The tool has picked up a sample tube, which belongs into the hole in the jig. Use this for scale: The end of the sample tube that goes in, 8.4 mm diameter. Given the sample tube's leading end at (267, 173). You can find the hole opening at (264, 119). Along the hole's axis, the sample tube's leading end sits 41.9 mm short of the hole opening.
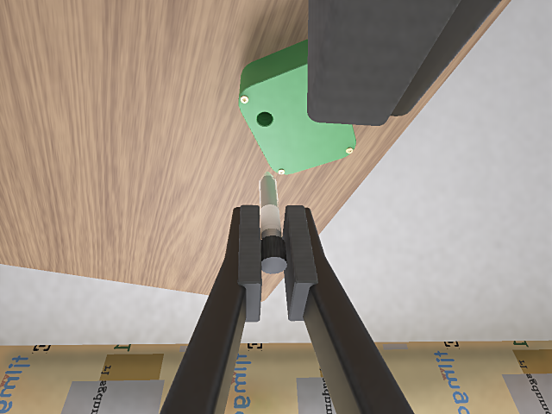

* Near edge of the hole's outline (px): (264, 112)
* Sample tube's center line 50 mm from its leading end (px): (272, 250)
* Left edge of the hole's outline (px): (256, 119)
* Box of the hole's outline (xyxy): [256, 112, 272, 126]
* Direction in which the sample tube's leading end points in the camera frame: [-0.06, -0.68, 0.73]
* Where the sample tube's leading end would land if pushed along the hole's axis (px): (266, 125)
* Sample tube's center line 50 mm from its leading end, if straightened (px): (268, 257)
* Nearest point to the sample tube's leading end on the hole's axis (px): (265, 167)
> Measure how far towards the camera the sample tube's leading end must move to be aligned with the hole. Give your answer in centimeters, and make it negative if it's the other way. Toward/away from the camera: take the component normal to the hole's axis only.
0.38
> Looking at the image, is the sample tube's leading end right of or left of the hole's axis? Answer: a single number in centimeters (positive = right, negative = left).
0.08
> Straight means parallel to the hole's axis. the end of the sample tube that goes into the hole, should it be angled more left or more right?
right
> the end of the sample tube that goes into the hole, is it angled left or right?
left
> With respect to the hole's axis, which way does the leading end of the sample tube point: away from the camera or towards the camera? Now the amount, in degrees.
Away, 6°
